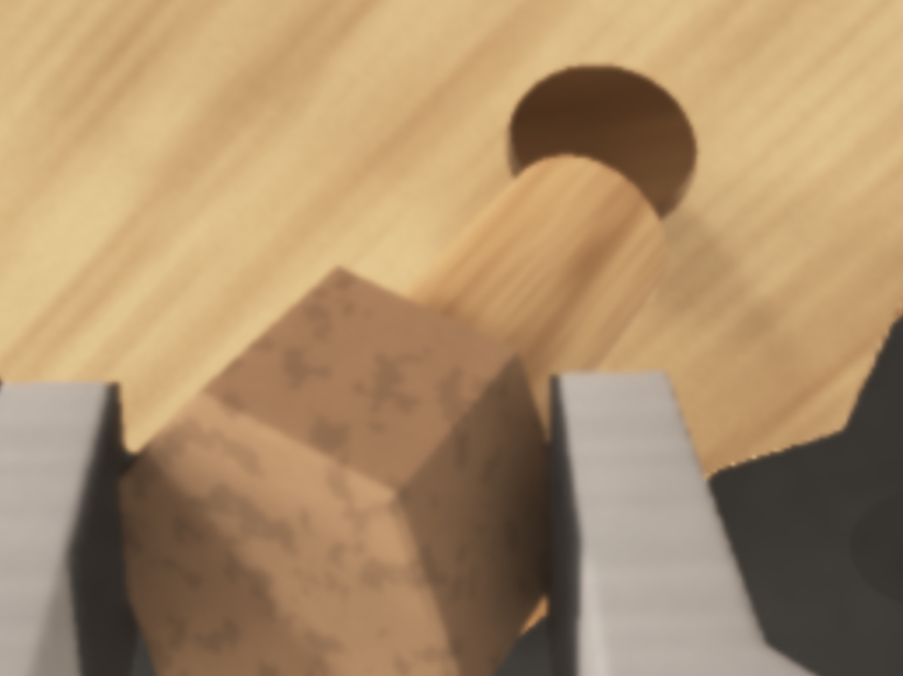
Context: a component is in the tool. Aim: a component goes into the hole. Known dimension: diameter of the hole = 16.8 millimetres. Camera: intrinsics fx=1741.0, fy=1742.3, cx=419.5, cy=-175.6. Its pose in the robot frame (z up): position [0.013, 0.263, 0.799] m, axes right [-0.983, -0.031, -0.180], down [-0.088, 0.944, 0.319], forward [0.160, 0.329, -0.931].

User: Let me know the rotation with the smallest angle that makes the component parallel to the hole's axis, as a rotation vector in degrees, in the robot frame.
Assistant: [-1, -18, 0]
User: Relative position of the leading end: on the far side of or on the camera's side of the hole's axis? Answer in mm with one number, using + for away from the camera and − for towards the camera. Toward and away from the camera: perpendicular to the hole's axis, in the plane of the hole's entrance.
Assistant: 6.6
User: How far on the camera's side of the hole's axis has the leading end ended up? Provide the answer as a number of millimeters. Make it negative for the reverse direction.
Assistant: -6.6
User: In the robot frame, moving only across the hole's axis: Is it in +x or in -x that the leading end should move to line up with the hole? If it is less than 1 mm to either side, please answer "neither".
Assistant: neither
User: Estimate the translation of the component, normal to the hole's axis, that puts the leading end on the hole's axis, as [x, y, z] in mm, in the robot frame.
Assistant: [-0.1, -6.6, 0.0]
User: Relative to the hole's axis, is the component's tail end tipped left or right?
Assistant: left
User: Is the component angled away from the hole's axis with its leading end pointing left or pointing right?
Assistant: right
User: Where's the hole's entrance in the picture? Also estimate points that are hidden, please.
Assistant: (600, 150)
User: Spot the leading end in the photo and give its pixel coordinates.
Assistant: (592, 227)
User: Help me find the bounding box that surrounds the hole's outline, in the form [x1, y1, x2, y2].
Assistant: [505, 64, 697, 234]
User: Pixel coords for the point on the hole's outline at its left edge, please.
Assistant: (506, 132)
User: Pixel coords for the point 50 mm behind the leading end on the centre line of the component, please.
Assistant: (285, 581)
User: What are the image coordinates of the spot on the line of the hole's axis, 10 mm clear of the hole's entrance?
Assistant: (590, 210)
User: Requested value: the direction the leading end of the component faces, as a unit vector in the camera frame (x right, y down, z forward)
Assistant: [0.47, -0.25, 0.84]
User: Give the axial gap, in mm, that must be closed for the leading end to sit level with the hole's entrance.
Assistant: 1.9 mm
